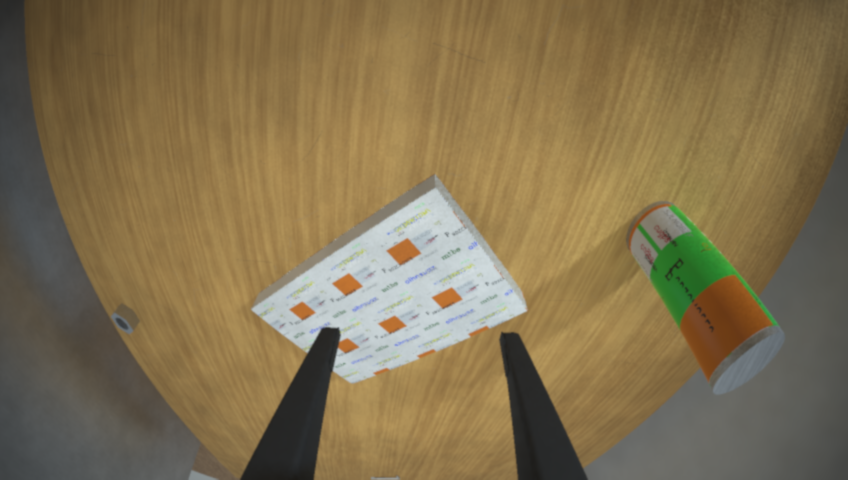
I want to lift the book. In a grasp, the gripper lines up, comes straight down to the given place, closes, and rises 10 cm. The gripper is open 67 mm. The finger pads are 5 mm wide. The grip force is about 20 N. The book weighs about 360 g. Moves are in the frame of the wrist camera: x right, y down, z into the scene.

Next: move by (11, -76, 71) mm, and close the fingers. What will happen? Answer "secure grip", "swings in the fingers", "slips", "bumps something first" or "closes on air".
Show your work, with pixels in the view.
Open fingertips: (385, 178) and (493, 182)
Their height above the table: 3 mm
Way in: clear.
The fingers overlap it by 17 mm from their tips.
They meet a corner or a slope.
That's too steep for friction to hold.
Answer: slips
